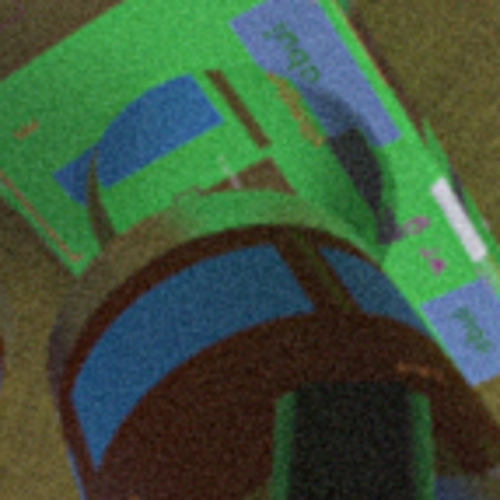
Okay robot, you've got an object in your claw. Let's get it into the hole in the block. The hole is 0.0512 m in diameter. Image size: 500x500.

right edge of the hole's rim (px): (382, 233)
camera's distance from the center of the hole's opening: 18.6 cm
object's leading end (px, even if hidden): (215, 337)
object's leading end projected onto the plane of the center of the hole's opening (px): (233, 212)
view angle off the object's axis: 40 degrees
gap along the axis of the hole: 0.0346 m
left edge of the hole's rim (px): (83, 193)
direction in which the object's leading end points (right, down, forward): [-0.39, -0.67, 0.63]
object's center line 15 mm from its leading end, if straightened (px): (206, 406)
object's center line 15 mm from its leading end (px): (248, 401)

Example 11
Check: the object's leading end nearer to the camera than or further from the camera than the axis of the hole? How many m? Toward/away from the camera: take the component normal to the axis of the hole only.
0.0002 m further

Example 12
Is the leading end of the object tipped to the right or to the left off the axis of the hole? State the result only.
left

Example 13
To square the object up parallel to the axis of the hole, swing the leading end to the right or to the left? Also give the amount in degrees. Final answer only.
21 degrees right
